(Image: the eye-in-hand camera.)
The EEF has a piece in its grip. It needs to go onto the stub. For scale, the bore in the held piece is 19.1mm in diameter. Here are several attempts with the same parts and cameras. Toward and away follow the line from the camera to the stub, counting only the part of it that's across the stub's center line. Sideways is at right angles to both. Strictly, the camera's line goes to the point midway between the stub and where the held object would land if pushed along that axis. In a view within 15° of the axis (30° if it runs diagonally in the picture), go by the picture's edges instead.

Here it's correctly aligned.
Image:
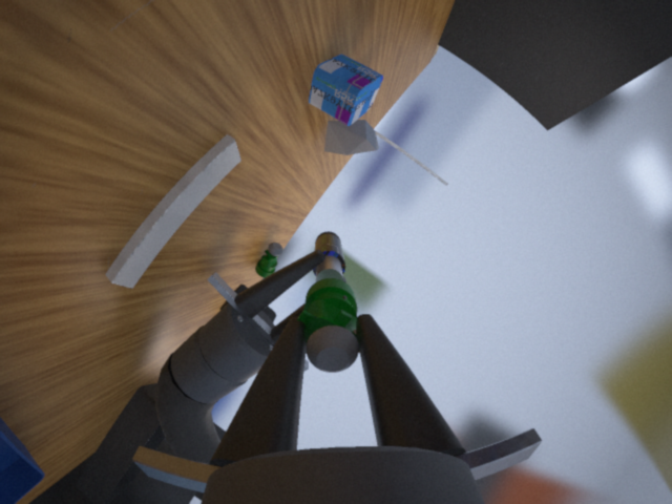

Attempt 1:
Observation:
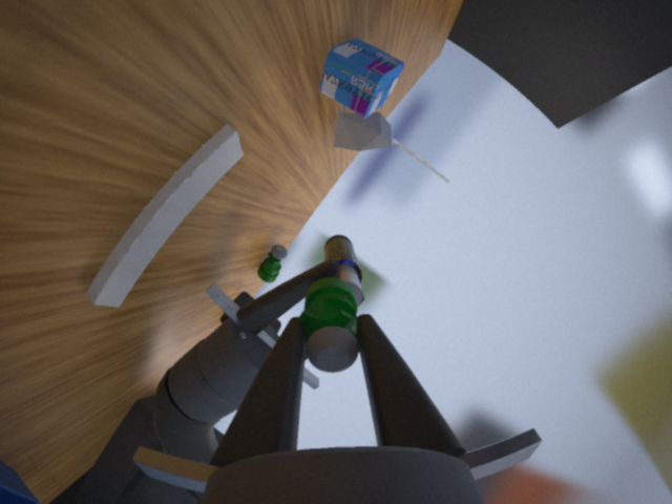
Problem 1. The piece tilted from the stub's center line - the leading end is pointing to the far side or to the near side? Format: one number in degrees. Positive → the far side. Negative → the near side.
0
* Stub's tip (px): [346, 296]
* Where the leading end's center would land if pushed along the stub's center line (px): [330, 297]

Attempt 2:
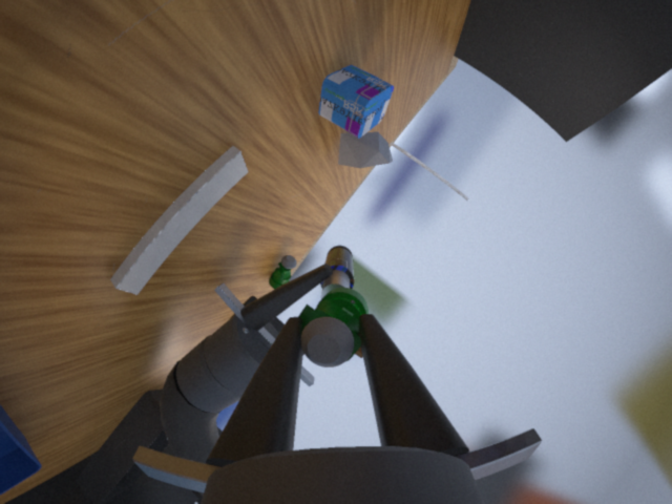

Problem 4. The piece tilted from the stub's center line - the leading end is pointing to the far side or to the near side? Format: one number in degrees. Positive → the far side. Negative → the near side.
9
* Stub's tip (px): [335, 297]
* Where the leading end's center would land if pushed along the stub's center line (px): [344, 297]

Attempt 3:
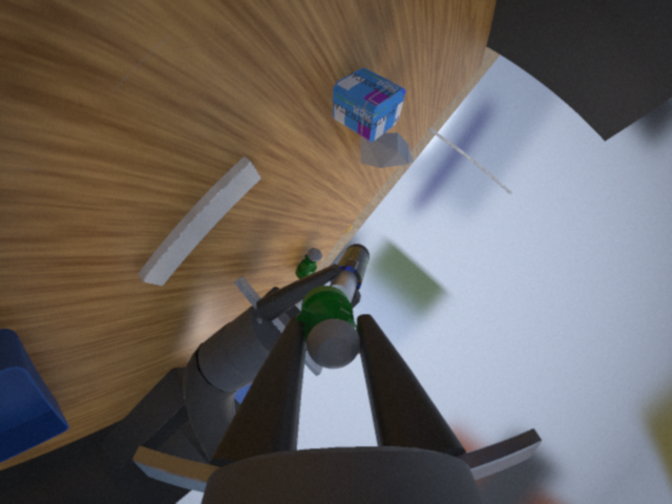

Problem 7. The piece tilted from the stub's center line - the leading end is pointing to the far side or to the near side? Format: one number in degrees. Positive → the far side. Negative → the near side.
16
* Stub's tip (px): [338, 297]
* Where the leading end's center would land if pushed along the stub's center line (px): [336, 287]
